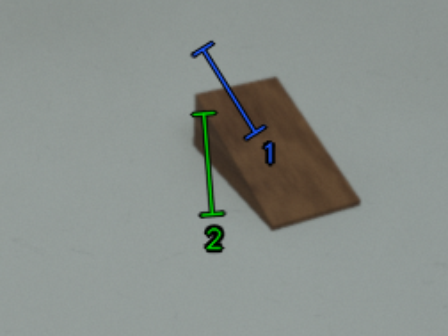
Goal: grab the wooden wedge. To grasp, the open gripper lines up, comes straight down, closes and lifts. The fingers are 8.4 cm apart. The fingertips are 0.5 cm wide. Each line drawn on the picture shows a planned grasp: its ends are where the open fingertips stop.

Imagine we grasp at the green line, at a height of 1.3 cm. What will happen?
It slips out as the fingers close.
